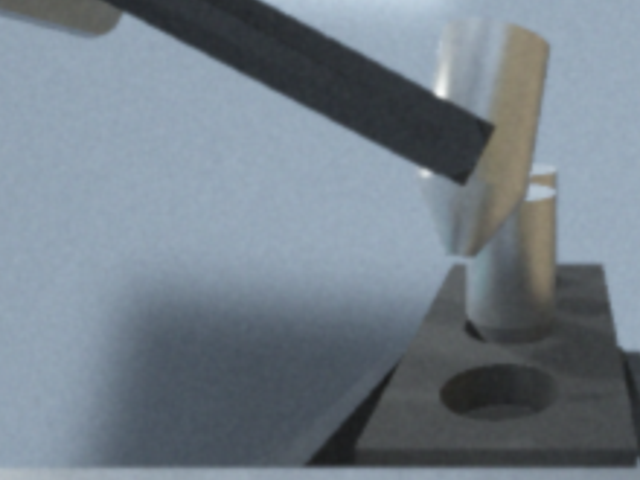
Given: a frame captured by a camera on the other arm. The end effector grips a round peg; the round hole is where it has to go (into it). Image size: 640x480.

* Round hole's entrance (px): (500, 390)
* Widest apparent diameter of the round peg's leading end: 31 px
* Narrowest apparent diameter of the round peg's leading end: 1 px
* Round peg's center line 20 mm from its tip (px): (475, 163)
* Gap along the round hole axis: 32 mm
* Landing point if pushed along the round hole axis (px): (463, 396)
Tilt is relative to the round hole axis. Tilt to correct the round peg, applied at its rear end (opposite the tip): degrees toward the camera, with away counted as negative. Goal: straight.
19°
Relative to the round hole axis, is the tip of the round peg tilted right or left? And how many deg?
Left, 11°
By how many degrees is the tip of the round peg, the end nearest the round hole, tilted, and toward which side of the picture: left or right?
11° to the left
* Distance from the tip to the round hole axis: 8 mm
